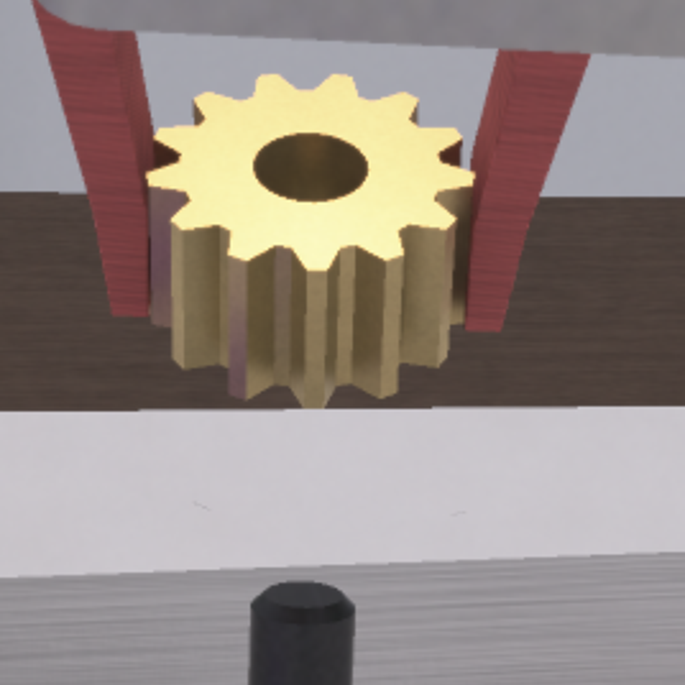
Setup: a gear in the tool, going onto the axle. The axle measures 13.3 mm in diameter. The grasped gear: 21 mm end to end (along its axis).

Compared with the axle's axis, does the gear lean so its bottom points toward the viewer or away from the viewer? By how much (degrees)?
25 deg away
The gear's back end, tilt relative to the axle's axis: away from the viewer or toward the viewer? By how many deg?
25 deg toward
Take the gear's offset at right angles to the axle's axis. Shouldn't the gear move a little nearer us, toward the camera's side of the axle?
Yes
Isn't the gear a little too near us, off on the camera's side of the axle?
No
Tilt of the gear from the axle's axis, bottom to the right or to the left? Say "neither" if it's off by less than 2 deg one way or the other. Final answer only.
neither
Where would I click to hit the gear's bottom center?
(307, 305)
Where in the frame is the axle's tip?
(303, 594)
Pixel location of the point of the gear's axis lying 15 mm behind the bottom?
(309, 208)
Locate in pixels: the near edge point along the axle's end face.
(303, 607)
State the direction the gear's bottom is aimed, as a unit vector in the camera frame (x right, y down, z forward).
[-0.07, 0.72, 0.69]
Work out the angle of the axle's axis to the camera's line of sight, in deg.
70
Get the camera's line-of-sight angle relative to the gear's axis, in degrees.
51
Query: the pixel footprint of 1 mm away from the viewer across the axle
2.7
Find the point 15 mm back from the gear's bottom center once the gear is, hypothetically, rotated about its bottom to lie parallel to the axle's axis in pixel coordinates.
(312, 185)
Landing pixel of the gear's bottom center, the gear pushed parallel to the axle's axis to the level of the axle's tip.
(297, 584)
